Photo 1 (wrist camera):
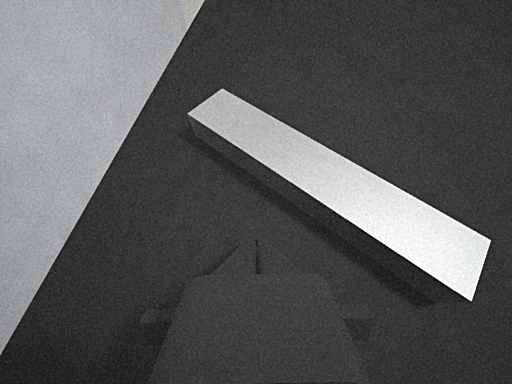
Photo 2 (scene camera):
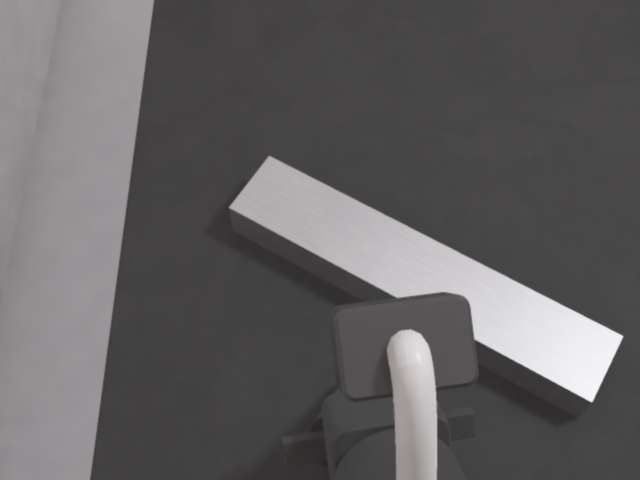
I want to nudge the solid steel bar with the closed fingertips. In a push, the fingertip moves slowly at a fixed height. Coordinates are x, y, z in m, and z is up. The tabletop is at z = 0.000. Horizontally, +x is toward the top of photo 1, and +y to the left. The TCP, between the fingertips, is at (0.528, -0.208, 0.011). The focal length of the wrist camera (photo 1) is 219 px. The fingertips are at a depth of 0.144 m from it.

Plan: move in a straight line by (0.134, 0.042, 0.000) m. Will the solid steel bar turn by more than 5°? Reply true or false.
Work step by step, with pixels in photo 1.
The push goes from (255, 241) to (211, 102).
In photo 1, it goes mostly up.
The center of mass is at (309, 176).
The push's line passes left of the center of mass.
Pushing up, left of the center of mass, turns it clockwise.
Answer: true
